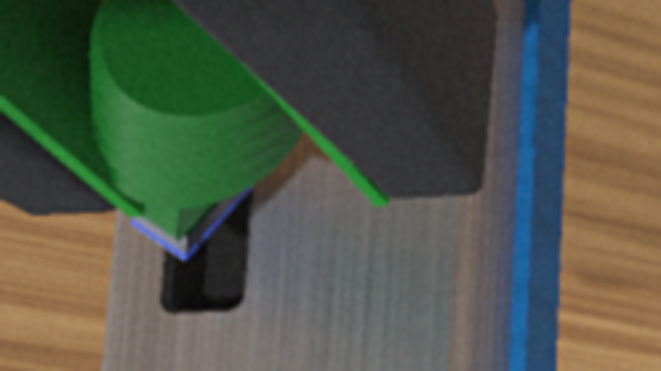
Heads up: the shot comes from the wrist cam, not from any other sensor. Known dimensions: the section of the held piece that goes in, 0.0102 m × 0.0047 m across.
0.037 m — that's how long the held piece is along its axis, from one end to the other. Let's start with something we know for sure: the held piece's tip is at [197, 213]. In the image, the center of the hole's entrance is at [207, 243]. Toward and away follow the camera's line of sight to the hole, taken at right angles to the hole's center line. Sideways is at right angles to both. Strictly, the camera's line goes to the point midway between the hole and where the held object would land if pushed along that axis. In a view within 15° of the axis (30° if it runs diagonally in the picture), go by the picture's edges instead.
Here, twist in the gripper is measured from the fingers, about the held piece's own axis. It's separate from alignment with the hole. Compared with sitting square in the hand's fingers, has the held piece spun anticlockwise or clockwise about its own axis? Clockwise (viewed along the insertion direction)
Clockwise
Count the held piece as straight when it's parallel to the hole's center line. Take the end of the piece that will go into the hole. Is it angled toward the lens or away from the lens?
Away from the lens
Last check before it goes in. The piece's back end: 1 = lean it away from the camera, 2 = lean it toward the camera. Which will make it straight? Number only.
1
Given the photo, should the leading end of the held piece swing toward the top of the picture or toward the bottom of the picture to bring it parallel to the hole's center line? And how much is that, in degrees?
Up, 18.1 deg
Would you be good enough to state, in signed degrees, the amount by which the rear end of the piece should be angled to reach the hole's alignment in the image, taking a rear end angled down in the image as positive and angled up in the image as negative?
+18.1°
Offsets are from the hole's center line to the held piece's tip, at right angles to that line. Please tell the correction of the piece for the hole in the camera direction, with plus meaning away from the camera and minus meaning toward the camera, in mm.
-1.2 mm
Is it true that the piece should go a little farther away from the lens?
No
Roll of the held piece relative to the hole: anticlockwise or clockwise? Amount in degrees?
Clockwise, 31.2 deg
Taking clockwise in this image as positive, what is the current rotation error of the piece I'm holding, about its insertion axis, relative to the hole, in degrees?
+31.2°
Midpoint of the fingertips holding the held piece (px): [272, 118]
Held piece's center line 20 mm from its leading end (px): [207, 116]
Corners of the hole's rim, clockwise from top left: [177, 182], [247, 179], [237, 304], [166, 308]
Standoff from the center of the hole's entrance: 1.8 mm
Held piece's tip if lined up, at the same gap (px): [195, 234]
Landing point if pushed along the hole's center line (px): [209, 221]
